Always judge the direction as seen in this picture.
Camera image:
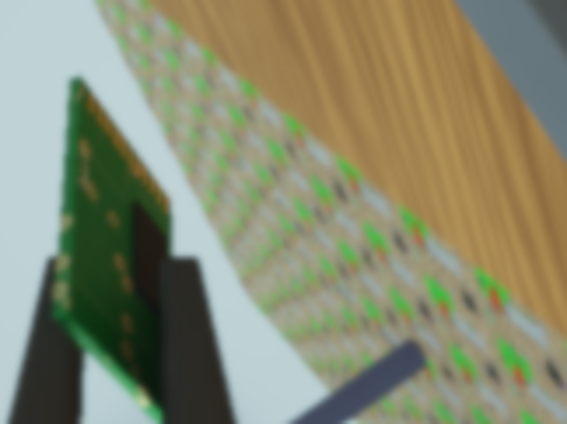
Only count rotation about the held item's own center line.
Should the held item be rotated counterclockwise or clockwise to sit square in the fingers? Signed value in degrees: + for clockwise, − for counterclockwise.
28
